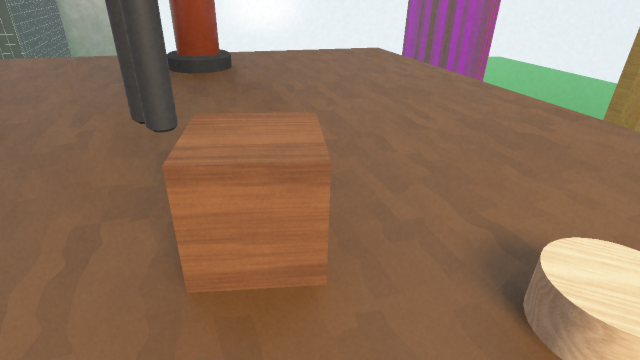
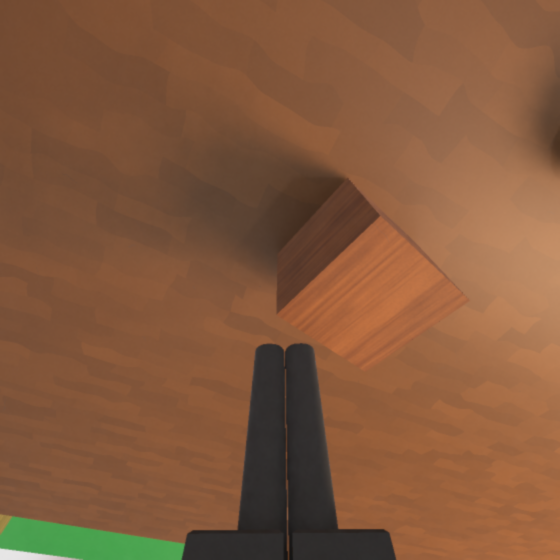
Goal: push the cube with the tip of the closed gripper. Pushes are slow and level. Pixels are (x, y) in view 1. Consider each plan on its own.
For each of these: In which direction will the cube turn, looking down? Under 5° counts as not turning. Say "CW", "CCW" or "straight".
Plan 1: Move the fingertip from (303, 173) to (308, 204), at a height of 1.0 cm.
CW
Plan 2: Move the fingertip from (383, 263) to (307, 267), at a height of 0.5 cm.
CW
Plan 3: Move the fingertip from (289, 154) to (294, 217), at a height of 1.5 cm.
CW
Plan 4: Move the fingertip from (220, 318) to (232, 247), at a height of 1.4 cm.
CW
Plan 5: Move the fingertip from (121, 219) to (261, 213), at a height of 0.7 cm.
CW
